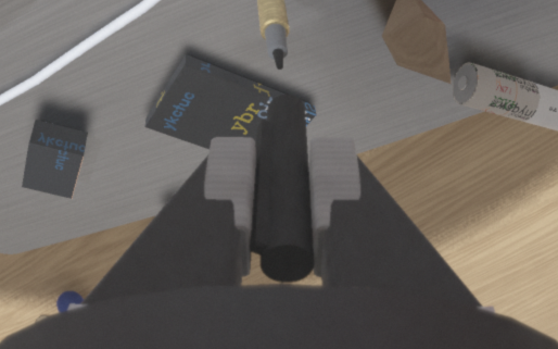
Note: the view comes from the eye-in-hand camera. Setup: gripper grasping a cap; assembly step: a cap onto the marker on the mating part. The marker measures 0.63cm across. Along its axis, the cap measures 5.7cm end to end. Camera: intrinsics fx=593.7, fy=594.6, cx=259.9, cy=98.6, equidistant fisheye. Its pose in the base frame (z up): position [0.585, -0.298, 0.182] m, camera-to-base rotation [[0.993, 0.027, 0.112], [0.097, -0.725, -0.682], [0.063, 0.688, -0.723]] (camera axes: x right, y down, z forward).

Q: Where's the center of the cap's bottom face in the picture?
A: (286, 110)
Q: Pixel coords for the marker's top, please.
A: (279, 67)
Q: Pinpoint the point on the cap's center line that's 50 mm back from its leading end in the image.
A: (287, 240)
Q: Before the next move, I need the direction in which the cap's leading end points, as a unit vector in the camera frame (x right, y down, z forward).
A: [0.03, -0.48, 0.88]
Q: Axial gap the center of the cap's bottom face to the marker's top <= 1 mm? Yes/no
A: No
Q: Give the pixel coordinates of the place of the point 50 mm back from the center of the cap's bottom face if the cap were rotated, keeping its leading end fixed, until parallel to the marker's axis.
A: (308, 278)
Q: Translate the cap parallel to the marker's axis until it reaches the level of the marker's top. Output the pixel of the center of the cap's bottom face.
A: (280, 71)
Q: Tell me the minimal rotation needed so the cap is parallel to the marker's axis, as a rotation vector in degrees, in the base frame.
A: [14, 7, 0]
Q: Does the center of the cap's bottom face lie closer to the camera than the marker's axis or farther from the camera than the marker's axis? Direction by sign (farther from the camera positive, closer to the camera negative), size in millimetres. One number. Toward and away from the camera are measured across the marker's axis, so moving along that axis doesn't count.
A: 1.6
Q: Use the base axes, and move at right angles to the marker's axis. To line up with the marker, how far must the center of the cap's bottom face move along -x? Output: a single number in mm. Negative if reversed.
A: 0.5
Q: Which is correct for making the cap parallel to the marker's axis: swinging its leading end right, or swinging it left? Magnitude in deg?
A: Left, 3.6°
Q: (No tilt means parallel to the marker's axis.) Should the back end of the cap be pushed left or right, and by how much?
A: Right, 3.6°
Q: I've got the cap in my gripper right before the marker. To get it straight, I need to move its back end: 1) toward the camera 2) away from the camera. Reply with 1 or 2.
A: 2
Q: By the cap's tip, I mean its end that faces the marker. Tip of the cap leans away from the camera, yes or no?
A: Yes
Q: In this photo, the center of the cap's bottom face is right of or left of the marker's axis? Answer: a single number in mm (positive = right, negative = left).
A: 0.1
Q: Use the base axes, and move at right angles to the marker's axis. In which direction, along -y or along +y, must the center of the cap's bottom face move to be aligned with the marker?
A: +y
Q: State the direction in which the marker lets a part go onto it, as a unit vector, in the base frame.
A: [0.00, 0.00, -1.00]
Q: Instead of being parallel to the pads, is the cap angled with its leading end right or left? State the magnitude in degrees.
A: 0.0°
